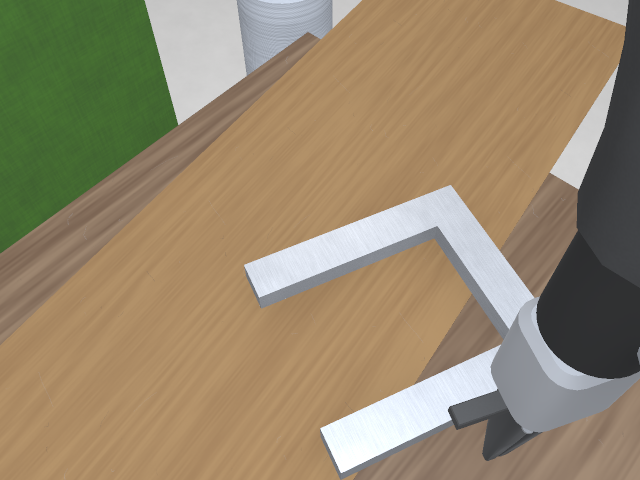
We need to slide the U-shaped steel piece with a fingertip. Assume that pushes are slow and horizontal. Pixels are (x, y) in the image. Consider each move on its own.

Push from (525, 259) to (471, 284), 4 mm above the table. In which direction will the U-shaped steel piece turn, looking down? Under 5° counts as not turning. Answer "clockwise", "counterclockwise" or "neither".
neither

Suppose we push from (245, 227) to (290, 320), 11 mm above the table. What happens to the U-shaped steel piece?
It slides, and turns counterclockwise by about 20° (seen from above).

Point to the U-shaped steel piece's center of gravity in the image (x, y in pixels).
(422, 306)
